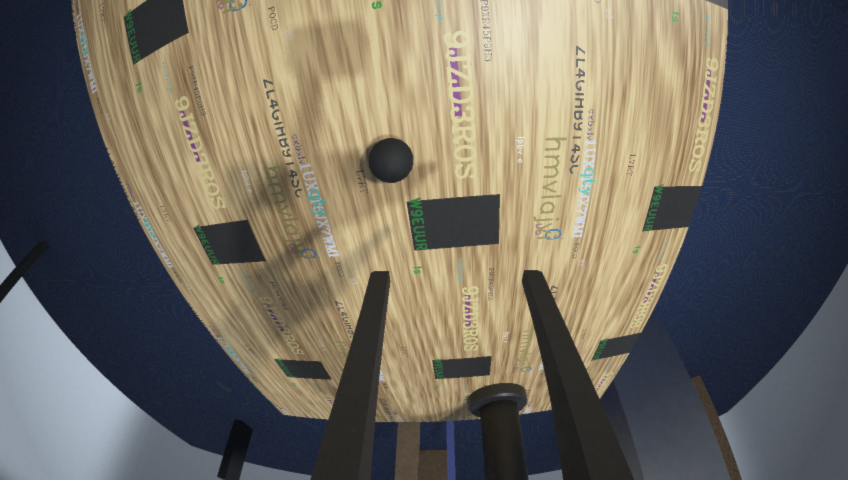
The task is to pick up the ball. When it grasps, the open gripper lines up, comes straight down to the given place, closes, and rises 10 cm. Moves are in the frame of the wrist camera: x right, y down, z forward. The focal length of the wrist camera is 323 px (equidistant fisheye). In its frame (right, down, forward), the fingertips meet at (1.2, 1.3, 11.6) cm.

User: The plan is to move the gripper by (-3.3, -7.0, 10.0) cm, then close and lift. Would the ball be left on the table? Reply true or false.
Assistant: false

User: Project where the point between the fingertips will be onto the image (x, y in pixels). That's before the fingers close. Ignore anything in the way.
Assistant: (393, 156)

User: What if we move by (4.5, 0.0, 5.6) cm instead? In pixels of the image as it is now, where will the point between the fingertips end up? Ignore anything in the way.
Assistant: (527, 263)

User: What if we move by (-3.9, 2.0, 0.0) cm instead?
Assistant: (352, 328)

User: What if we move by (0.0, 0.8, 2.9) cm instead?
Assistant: (450, 286)

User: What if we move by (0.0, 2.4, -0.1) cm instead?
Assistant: (456, 340)
